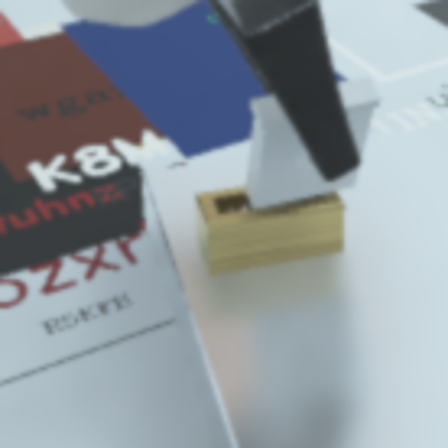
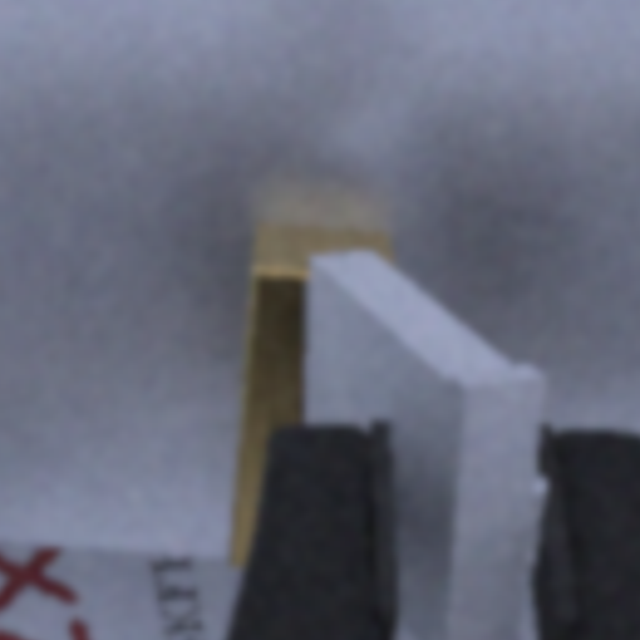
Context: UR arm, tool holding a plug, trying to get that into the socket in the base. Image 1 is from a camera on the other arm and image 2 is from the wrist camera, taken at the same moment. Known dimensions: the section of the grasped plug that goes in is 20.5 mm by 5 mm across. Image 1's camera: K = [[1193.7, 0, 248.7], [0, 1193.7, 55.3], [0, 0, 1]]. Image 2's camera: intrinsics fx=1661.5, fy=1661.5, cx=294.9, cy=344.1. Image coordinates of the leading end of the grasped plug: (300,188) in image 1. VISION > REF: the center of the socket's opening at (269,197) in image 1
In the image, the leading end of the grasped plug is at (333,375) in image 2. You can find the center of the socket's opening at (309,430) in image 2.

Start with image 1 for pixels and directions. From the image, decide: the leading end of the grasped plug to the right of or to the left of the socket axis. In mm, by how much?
right, 5.9 mm
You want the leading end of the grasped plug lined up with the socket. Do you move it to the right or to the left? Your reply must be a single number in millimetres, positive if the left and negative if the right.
5.9
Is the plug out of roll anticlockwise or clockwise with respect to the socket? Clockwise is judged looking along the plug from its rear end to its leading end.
anticlockwise
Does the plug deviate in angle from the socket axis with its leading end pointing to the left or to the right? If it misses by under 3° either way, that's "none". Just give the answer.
left
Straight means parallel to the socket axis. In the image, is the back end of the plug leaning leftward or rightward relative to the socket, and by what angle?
Rightward, 6°
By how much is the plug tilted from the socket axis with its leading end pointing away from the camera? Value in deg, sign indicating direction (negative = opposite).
21
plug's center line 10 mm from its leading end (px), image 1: (306,156)
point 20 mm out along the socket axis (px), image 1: (267,106)
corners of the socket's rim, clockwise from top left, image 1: (211,198), (317,180), (326,196), (218,214)
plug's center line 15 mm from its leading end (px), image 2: (415,458)
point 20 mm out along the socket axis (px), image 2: (311,553)
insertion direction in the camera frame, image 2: [0.00, -0.38, 0.93]
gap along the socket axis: 1.8 mm
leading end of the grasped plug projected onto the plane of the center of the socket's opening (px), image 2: (333,366)
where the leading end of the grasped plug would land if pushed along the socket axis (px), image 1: (300,196)
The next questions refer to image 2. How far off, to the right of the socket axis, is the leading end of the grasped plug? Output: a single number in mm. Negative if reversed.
2.1
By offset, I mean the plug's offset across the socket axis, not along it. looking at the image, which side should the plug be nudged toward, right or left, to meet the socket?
left
